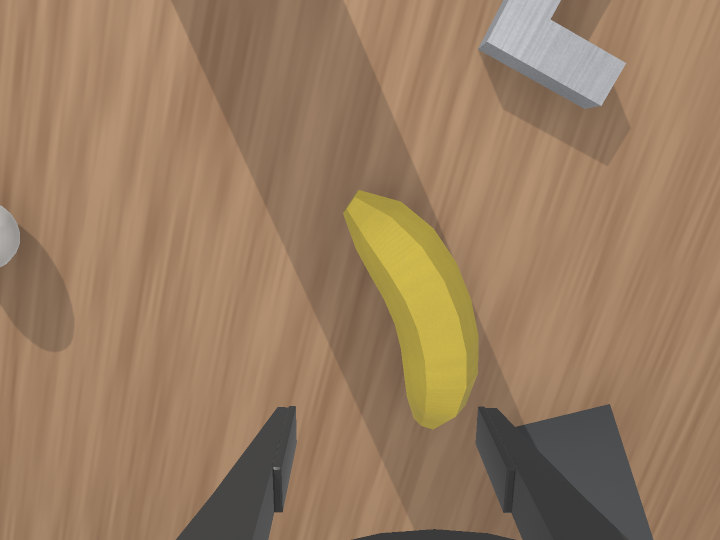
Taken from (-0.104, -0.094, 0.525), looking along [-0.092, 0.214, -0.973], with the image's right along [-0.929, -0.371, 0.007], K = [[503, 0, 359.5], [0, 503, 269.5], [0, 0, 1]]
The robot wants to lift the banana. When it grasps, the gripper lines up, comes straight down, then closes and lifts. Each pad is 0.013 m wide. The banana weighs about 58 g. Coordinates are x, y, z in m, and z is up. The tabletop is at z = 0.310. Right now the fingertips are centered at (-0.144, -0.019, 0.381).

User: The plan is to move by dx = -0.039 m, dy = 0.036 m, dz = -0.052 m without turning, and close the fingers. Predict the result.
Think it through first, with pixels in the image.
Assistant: Open fingertips: (365, 459) and (494, 459)
Their height above the table: 0.019 m
Way in: clear.
Between the pads: nothing. They close 0.013 m to the side of it.
Answer: The fingers miss it, and close on air.

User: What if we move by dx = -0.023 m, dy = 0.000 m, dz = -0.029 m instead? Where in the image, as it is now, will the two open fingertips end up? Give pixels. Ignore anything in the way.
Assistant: (361, 402) and (512, 403)

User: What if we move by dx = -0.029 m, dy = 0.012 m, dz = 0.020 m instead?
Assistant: (367, 529) and (565, 529)

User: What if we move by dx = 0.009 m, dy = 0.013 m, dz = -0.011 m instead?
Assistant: (261, 431) and (428, 431)

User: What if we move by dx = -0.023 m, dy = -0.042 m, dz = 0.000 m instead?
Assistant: (416, 334) and (603, 335)
